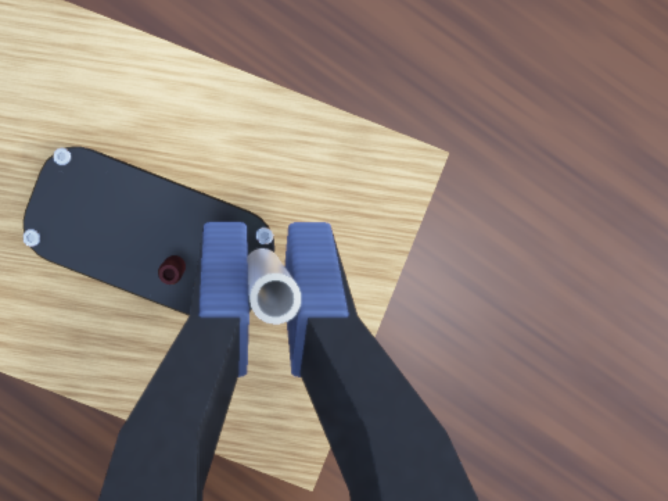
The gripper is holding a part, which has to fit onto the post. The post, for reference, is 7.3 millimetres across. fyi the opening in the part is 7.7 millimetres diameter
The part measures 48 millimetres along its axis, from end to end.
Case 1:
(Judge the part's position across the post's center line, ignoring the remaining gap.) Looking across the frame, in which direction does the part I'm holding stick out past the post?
To the right.
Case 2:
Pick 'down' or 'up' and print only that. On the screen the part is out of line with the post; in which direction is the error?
up
